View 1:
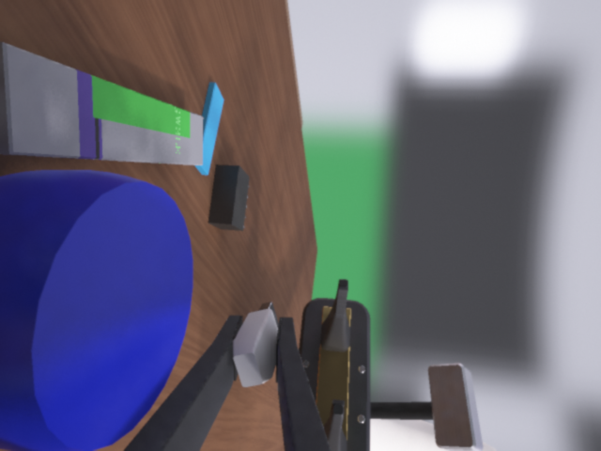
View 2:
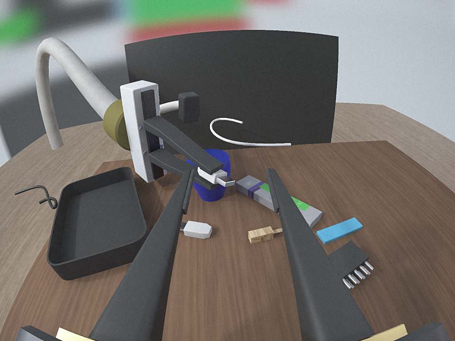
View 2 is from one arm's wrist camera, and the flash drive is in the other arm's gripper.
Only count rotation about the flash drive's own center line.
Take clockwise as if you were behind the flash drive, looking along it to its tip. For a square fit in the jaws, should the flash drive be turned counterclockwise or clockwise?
Clockwise
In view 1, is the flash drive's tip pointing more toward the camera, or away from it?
Away
